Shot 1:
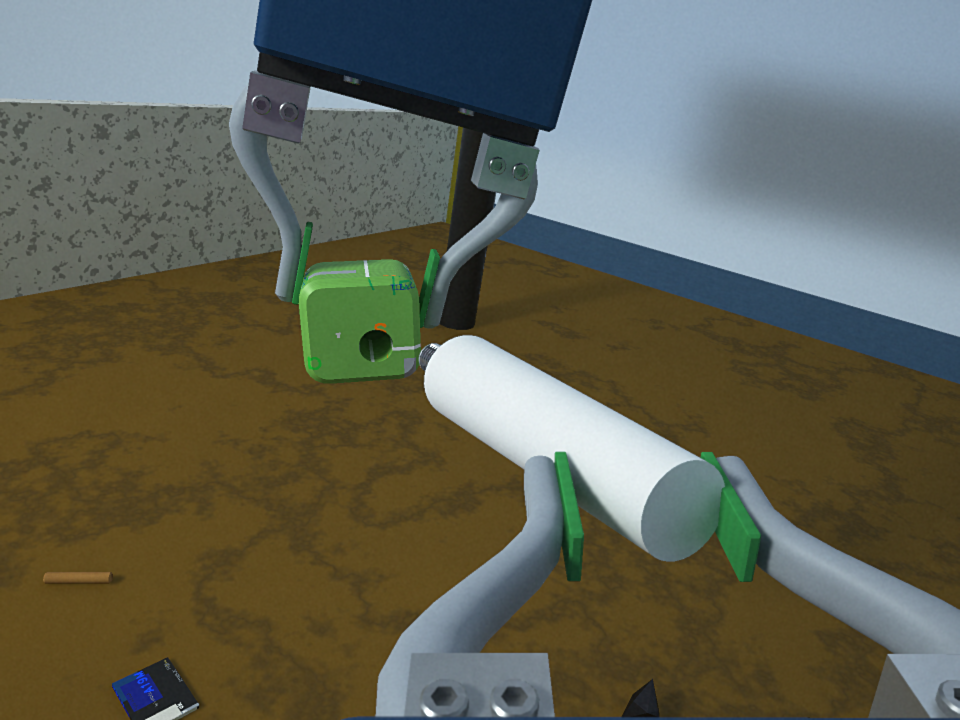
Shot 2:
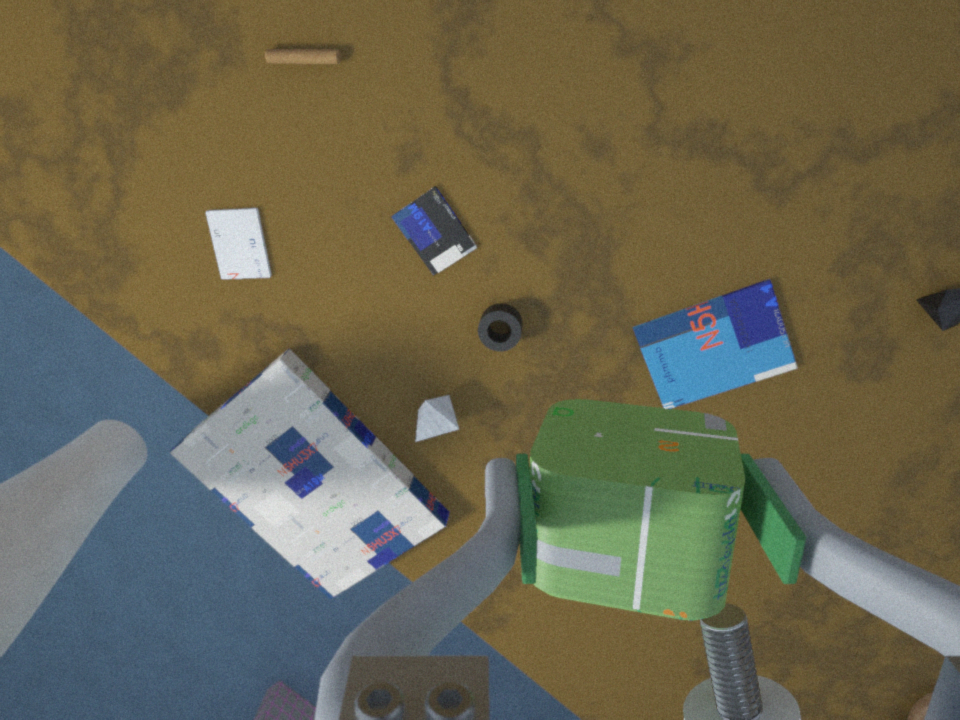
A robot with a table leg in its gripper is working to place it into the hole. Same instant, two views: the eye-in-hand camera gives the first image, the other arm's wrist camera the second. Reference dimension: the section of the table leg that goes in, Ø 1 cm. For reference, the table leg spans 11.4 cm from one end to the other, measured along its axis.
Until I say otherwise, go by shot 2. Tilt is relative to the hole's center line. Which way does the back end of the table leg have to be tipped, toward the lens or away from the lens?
Away from the lens
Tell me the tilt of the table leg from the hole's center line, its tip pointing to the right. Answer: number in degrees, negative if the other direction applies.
-16.1
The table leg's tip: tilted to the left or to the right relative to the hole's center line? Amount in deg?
16.1 degrees left
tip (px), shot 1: (432, 358)
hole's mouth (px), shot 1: (376, 346)
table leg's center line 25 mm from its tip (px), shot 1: (466, 378)
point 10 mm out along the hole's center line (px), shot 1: (377, 356)
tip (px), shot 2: (722, 615)
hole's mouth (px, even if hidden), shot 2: (647, 551)
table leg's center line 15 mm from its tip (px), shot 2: (733, 676)
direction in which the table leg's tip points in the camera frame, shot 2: [-0.23, -0.95, -0.19]
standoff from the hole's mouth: 13 mm
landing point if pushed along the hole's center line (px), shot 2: (730, 562)
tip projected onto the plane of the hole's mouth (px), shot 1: (427, 344)
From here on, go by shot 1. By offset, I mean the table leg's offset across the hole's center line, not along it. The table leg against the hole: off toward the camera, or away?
away
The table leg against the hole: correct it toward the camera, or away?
toward the camera
